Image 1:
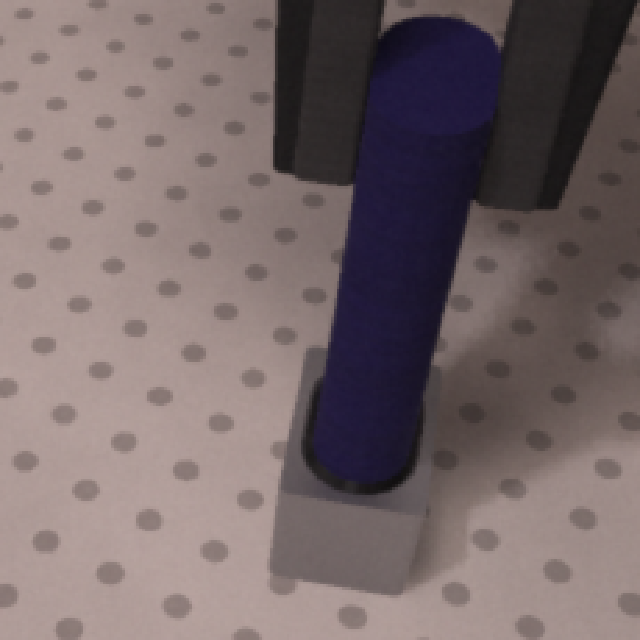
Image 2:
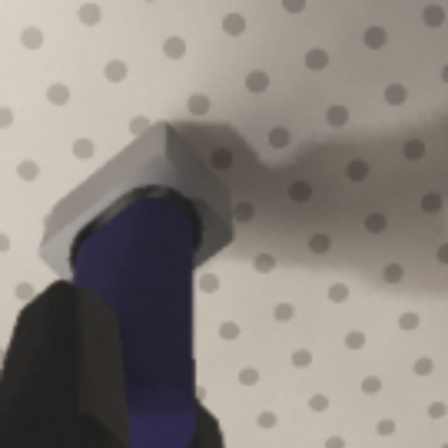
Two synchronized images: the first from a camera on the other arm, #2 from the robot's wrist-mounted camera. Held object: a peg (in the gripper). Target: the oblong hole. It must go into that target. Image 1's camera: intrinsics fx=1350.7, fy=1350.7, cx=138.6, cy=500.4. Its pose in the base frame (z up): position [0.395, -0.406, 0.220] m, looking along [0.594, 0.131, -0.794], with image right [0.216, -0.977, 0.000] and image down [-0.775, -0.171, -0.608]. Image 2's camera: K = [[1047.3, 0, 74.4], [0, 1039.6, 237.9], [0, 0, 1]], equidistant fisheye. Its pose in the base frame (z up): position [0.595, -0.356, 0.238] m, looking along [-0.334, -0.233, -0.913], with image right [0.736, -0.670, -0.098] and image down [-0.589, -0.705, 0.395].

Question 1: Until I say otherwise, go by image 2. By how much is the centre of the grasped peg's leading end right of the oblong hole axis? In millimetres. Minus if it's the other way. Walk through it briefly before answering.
Tip at (134, 248), oblong hole at (135, 244)
Gap along the axis ≈ 1.1 mm
Pushed straight in, it lands at (134, 246)
Its miss has a component of 0.7 px left
Scale that way ≈ 5.32 px/mm
Offset = 0.7 / 5.32 = 0.1 mm
=> -0.1

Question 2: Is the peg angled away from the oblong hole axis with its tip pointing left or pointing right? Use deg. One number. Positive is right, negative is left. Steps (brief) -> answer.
Tip at (134, 248)
30 mm back along its center line: (126, 323)
If it were straight, that would be at (125, 323)
The difference has a component of 0.3 px right
At about 6.2 px/mm, that's 0.3 / 6.2 = 0.0 mm
Its back end leans asin(0.0 / 30) = 0° that way
=> 0

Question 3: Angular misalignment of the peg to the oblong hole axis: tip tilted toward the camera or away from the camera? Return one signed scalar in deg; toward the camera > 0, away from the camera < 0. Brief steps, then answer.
If it were straight, the peg would be seen about 24° from end-on
It's seen about 24° from end-on
Its back end leans 24 - 24 = 0°
=> 0
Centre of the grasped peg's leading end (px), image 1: (364, 423)
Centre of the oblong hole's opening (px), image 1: (363, 426)
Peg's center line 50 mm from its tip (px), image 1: (417, 166)
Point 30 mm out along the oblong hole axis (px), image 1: (391, 286)
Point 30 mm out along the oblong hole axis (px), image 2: (127, 318)
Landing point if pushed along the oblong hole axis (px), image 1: (363, 428)
